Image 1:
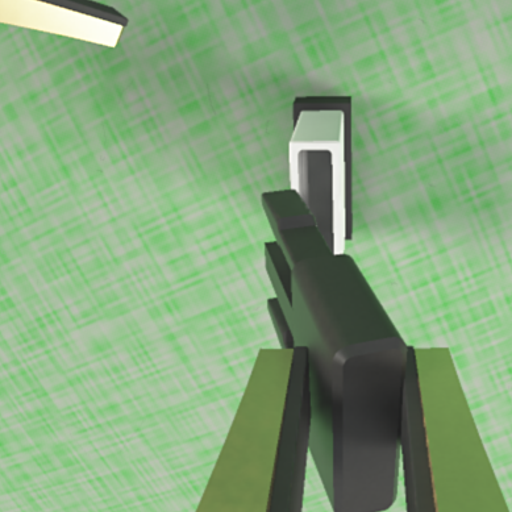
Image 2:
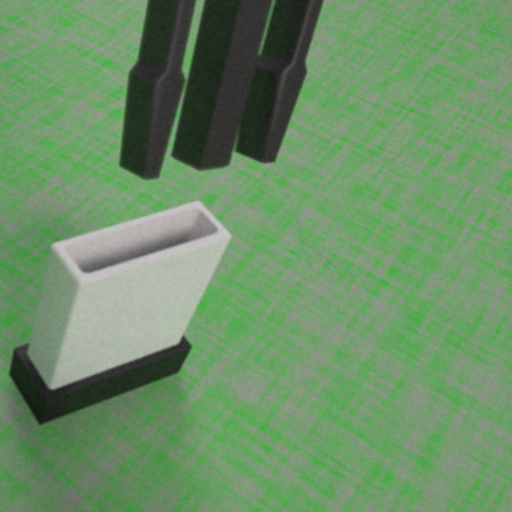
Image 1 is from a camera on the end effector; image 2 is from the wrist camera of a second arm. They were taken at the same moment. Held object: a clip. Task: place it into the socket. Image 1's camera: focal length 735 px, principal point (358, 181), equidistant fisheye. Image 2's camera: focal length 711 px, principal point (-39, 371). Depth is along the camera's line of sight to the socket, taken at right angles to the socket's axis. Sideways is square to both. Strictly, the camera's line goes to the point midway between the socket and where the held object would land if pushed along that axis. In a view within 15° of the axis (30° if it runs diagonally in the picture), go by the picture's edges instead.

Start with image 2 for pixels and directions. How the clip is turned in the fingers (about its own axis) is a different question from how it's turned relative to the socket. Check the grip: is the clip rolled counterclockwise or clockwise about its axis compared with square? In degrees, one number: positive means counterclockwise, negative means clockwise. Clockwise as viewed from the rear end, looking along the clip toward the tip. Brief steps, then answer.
Across its tip, its midline runs from (184, 157) to (213, 170)
Square in the fingers, that would run from (184, 157) to (214, 170)
So it's rolled about 1° clockwise
Final answer: -1

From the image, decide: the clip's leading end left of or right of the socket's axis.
Right

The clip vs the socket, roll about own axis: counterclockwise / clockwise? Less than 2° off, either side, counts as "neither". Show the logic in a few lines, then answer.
Across its tip, its midline runs from (184, 157) to (213, 170)
Matched to the socket, that would run from (184, 157) to (213, 170)
So it's rolled about 0°
Final answer: neither

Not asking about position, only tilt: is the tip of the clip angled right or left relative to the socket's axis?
Right

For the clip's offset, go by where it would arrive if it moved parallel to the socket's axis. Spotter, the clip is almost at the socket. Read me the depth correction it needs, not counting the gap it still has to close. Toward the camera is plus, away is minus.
-3.7 mm

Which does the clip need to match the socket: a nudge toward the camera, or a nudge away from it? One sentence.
It needs a nudge away from the camera.

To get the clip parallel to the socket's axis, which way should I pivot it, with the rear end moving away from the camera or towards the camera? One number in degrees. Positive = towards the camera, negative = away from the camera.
18
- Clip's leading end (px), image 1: (281, 252)
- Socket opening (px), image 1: (316, 215)
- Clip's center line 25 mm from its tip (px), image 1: (316, 329)
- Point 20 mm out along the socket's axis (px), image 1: (310, 252)
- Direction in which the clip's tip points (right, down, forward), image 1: [-0.31, -0.40, 0.86]
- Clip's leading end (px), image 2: (198, 163)
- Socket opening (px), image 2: (143, 239)
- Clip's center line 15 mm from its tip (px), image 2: (225, 55)
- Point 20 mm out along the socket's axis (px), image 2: (178, 142)
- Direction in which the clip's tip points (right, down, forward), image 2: [-0.05, 0.82, 0.57]
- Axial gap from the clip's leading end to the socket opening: 20.0 mm
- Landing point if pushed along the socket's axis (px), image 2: (160, 259)
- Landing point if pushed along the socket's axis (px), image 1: (290, 215)
